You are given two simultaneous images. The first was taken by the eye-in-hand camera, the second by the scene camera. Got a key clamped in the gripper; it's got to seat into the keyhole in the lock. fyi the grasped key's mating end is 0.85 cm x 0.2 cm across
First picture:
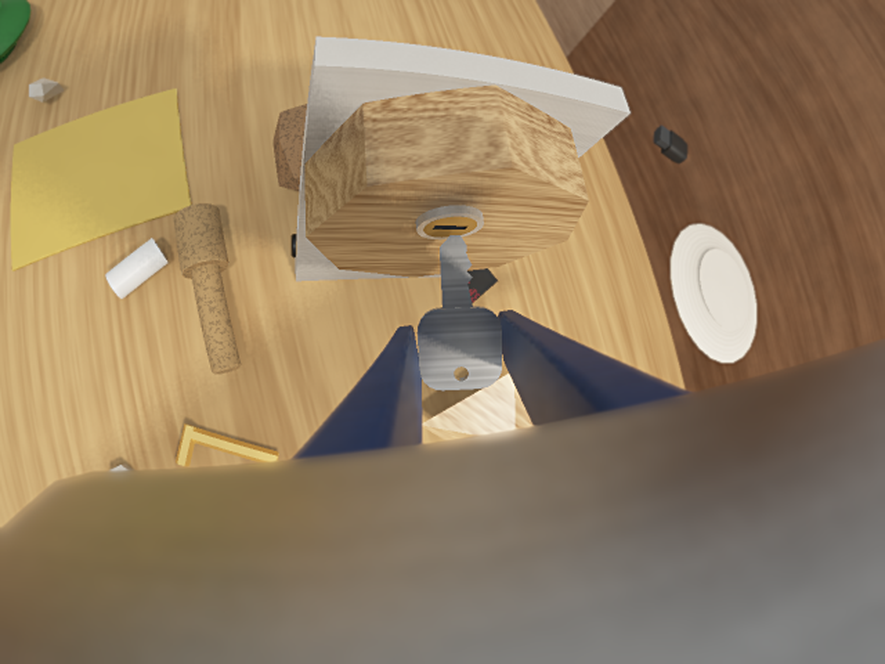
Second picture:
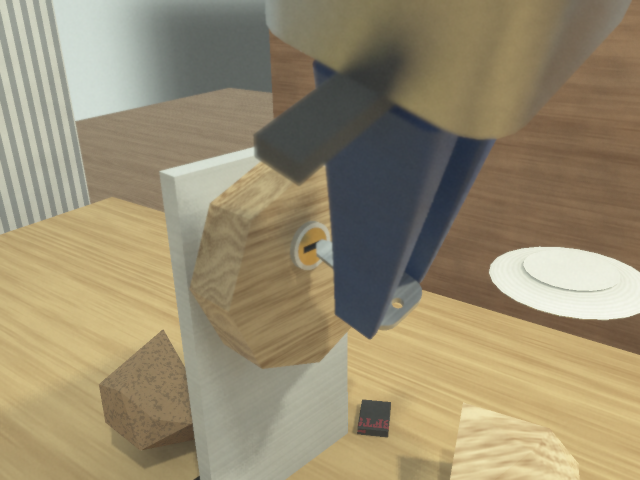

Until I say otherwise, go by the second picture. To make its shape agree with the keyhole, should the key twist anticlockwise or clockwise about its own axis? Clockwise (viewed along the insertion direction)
Clockwise
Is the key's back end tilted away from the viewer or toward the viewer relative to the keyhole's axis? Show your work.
If it were straight, the key would be seen about 49° from end-on
It's seen about 64° from end-on
Its back end leans 64 - 49 = 15° away from the viewer, so its tip points toward the viewer
Answer: Away
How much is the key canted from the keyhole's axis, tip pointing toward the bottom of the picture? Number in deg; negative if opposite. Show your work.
Tip at [319, 242]
30 mm back along its center line: [381, 293]
If it were straight, that would be at [383, 268]
The difference has a component of 23.7 px toward the bottom of the picture
At about 3.02 px/mm, that's 23.7 / 3.02 = 7.8 mm
Its back end leans asin(7.8 / 30) = 15° that way, so its tip points toward the top of the picture
Answer: -15
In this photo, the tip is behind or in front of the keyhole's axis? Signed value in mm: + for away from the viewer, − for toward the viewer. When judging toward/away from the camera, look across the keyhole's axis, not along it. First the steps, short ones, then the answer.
The second picture: tip at [319, 242], keyhole at [312, 246]
The first picture: tip at [455, 235], keyhole at [450, 227]
Let g be the gap along the axis, d the offset away from the second picture's camera, and s the offset downward in the second picture
s ≈ -2.0 mm
In the second picture it looks 1.6 mm out along the axis: 0.75 g + 0.66 d = 1.6
In the first picture it looks 1.0 mm across the axis (right is positive): 0.57 d - 0.82 s = 1.0
Solving: g = 3.1 mm, d = -1.1 mm
Answer: -1.1
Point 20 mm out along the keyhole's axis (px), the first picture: [459, 300]
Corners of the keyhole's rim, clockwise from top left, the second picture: [303, 247], [321, 239], [321, 246], [303, 253]
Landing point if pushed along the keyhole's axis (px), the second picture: [312, 240]
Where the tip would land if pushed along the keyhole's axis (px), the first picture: [453, 224]
